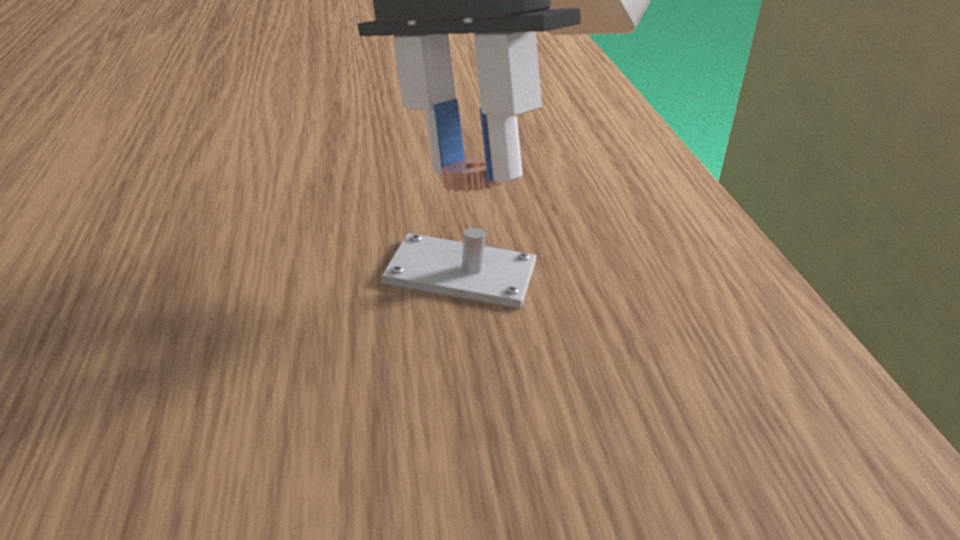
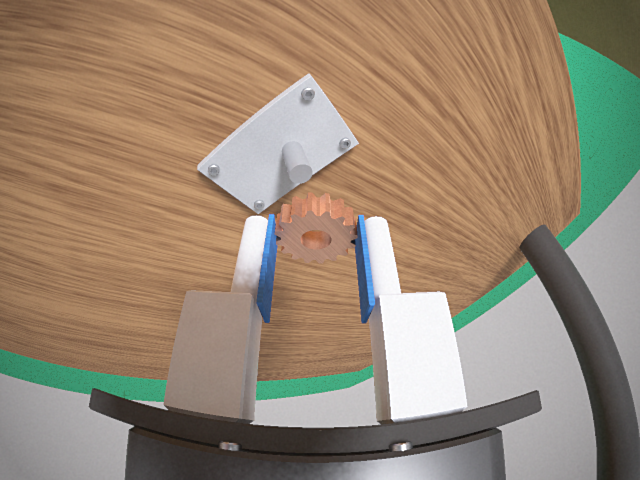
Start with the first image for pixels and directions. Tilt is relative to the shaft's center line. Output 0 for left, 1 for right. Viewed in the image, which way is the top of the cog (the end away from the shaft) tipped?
0
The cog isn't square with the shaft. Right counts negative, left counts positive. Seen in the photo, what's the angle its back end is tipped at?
11°
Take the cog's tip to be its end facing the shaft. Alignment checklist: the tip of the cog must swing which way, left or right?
left
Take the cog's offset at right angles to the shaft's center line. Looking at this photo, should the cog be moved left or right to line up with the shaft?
It should be moved right.
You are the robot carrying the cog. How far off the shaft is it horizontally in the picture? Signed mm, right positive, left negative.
-1.7 mm
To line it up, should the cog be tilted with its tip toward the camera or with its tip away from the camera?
Tilt it 10° with its tip away from the camera.
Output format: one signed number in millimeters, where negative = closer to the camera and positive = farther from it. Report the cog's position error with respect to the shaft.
-1.4
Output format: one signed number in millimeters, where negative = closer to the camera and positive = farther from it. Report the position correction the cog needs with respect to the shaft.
1.4
